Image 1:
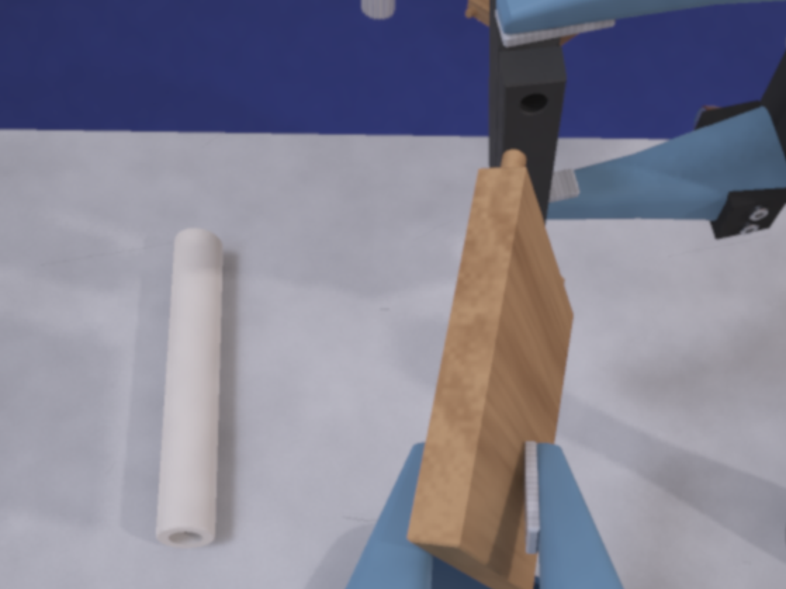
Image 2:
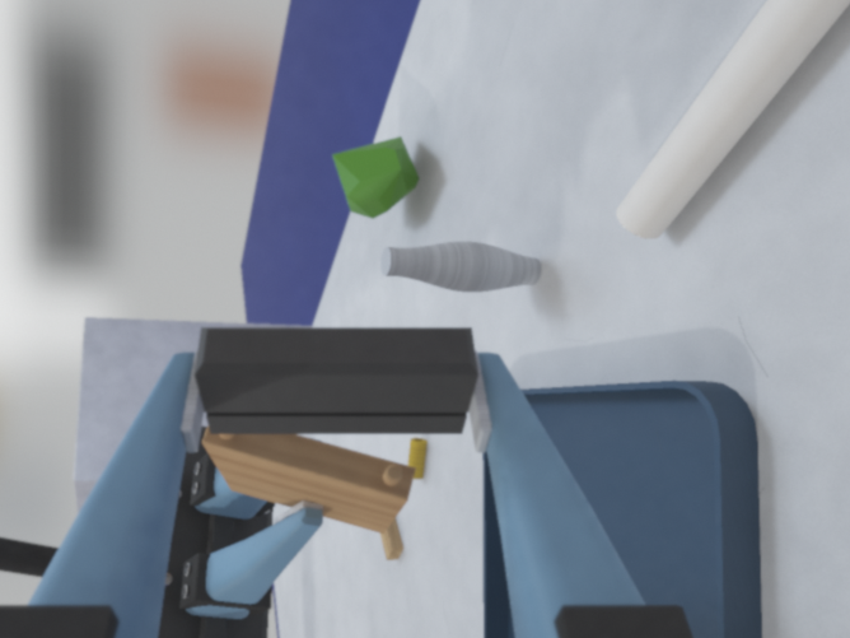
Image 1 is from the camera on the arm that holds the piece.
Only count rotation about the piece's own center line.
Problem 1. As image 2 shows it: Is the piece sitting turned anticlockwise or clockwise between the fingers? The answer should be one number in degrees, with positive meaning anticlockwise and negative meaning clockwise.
-15
